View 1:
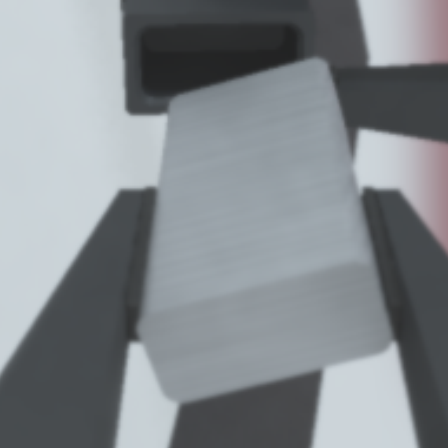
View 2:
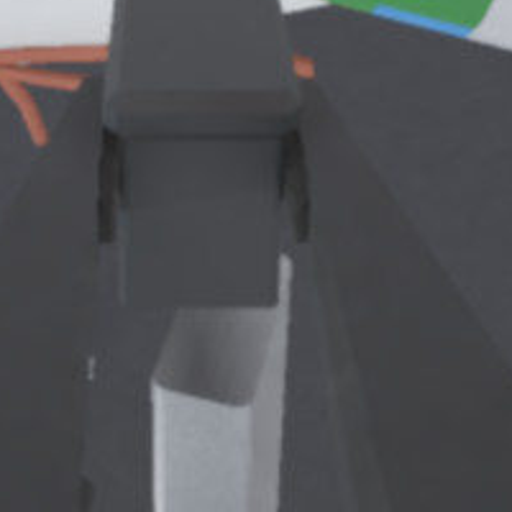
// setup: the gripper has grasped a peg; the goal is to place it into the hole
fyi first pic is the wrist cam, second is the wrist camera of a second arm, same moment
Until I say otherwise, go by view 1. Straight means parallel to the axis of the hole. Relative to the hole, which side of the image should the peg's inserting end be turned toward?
Left
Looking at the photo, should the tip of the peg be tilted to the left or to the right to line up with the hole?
To the left.
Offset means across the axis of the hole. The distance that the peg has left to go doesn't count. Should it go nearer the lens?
Yes
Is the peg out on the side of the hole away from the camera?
Yes
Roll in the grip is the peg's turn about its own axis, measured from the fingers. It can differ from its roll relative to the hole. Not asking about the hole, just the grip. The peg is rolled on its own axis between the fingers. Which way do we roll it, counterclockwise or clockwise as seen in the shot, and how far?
Clockwise, 17°
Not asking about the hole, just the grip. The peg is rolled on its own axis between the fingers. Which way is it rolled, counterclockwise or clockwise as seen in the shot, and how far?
Counterclockwise, 17°
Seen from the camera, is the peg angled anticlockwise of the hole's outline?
Yes
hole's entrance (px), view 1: (219, 64)
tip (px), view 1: (255, 110)
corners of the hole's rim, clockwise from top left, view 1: (139, 30), (298, 27), (296, 96), (141, 100)
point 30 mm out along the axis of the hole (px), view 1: (229, 148)
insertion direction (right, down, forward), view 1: [-0.08, -0.35, 0.93]
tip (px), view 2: (225, 316)
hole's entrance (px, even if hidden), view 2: (196, 220)
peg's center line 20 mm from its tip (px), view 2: (223, 429)
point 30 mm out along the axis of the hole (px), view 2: (194, 402)
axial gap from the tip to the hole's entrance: 10.6 mm
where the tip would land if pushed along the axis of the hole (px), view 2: (227, 247)
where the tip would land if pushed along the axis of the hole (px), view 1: (250, 83)
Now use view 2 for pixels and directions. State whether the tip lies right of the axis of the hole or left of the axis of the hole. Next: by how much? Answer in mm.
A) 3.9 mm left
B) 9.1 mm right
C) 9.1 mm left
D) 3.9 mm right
D
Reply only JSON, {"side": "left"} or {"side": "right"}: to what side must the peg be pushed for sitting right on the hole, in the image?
{"side": "left"}
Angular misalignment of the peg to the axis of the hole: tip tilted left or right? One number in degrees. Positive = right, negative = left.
0
